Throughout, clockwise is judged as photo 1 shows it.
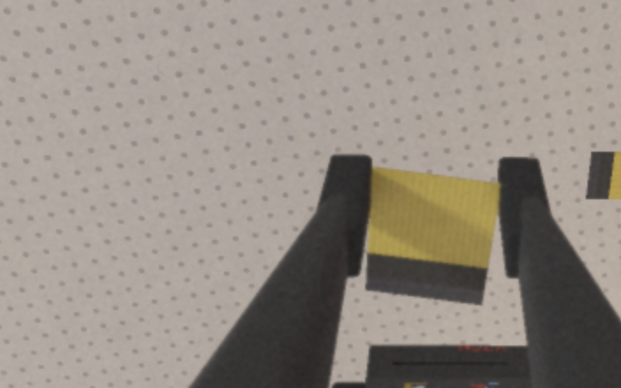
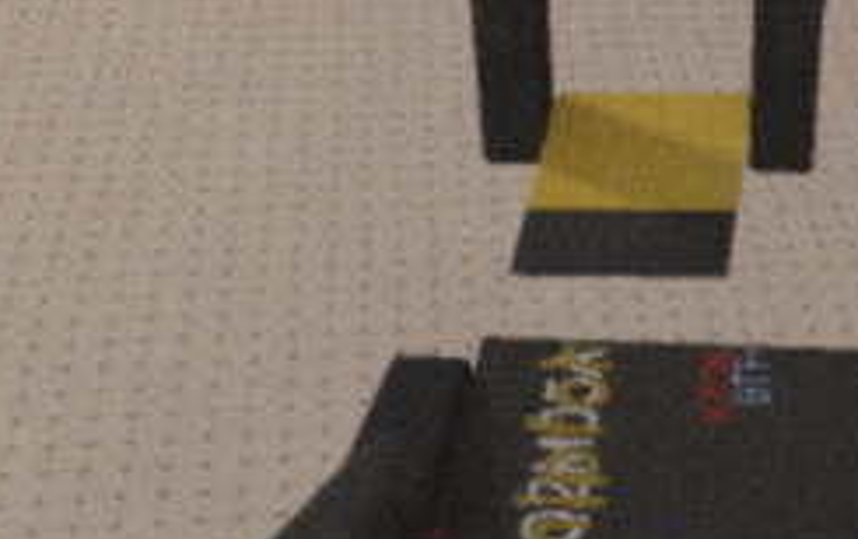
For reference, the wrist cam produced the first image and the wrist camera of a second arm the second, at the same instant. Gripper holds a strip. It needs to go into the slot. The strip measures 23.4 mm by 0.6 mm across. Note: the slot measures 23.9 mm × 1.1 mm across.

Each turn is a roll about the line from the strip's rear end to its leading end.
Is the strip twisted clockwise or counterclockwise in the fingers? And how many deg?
6° clockwise

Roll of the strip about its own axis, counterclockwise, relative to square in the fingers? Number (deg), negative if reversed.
-6

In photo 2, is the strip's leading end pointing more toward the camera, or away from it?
toward
